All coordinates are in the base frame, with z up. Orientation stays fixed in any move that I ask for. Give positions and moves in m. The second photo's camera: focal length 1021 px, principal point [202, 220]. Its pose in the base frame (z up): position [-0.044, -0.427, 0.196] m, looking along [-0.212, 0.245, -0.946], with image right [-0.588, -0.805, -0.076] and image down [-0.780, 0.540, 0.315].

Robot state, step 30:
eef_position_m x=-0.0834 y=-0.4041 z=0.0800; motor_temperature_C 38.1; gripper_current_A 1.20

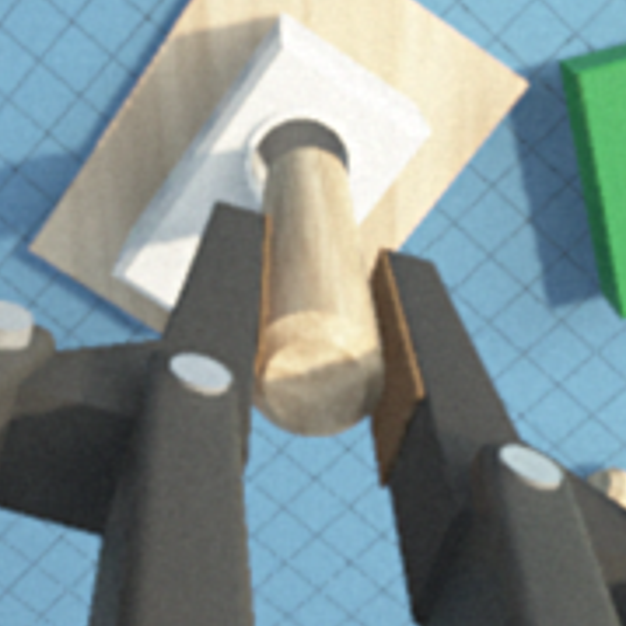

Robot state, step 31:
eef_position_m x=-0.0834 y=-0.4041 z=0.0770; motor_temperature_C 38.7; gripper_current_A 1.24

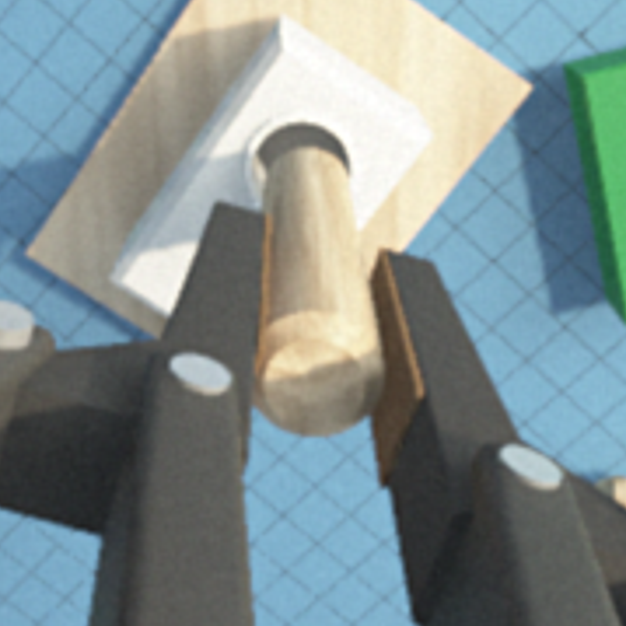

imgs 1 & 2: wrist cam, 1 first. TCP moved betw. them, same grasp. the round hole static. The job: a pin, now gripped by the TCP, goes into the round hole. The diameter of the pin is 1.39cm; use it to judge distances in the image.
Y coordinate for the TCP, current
-0.4041

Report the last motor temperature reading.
38.7 C

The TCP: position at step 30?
x=-0.0834 y=-0.4041 z=0.0800
